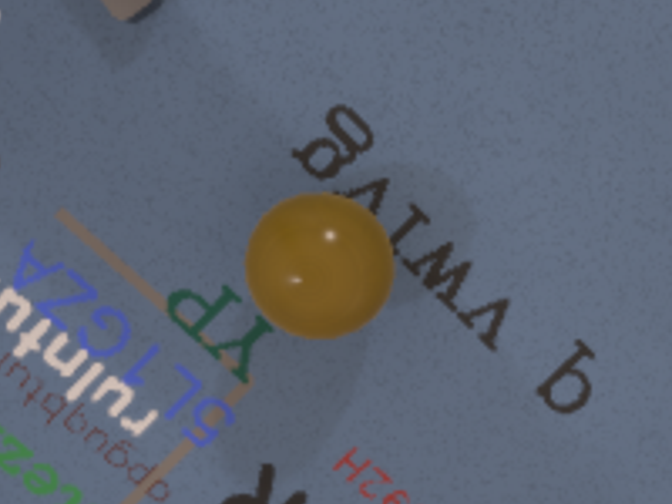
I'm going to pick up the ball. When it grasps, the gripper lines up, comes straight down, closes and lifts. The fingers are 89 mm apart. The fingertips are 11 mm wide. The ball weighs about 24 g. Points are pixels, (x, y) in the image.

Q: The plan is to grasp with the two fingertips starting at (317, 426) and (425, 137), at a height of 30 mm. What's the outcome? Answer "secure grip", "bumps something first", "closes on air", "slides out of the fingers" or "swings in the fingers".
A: slides out of the fingers
